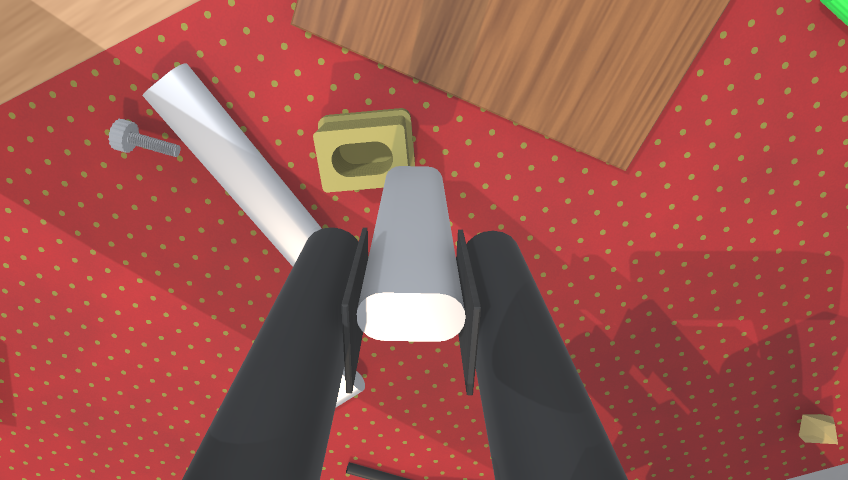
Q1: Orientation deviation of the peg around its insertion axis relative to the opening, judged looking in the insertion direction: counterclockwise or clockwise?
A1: clockwise

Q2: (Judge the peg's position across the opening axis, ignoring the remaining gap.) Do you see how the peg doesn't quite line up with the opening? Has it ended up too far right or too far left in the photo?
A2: It's ended up too far right.

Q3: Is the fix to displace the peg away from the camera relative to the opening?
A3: No
